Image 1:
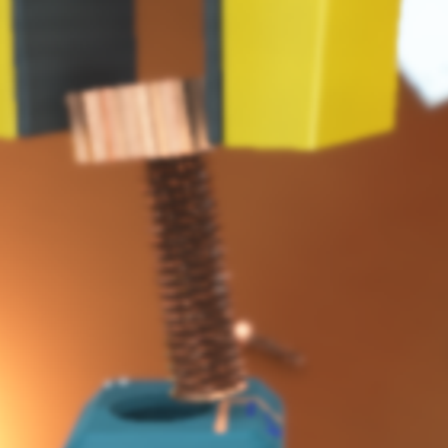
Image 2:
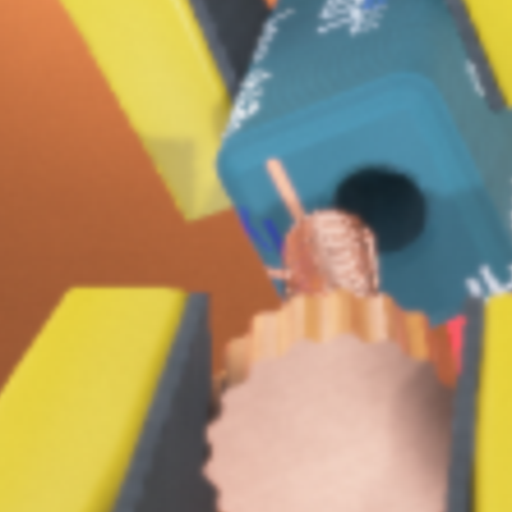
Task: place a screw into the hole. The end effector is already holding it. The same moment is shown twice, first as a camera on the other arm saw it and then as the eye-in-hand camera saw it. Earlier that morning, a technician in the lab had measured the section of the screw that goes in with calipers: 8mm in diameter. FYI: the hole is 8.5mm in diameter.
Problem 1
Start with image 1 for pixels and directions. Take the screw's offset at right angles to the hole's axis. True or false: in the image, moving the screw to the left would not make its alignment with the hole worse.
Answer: True

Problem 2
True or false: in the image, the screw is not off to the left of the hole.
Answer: True

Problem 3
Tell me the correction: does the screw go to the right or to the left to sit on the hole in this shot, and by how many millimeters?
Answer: To the left, 4.8 millimeters

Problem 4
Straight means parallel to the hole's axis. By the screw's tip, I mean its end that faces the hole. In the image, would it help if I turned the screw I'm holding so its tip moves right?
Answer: No

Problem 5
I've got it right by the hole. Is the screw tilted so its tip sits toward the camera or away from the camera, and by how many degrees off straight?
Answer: Tip toward the camera, 3°
